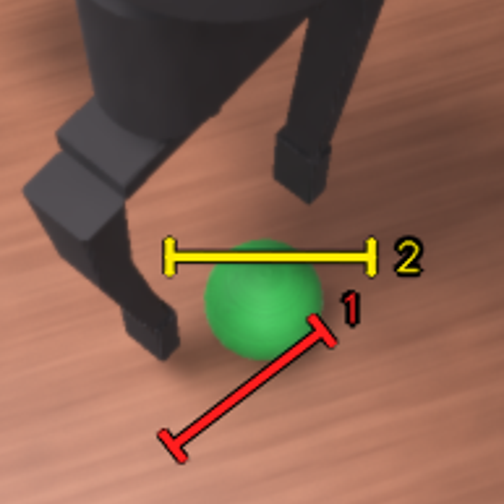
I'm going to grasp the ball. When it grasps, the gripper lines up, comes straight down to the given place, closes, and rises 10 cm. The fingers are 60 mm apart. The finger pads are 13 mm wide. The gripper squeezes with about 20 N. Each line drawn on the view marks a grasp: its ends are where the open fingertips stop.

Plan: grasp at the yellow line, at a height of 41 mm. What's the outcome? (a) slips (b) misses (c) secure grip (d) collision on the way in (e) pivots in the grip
b
